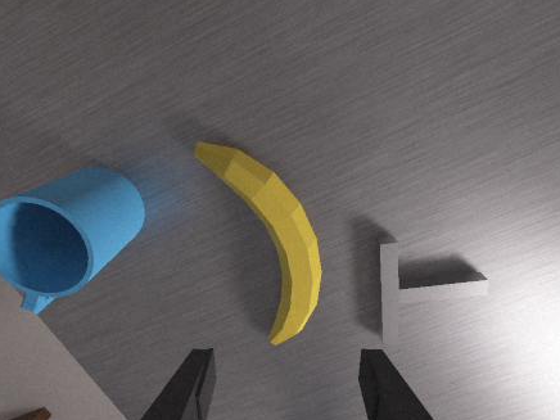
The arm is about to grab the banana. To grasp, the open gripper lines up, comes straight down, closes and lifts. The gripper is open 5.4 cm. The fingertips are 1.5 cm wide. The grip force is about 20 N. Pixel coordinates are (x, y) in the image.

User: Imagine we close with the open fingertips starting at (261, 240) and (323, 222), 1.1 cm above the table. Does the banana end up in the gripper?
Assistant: Yes.
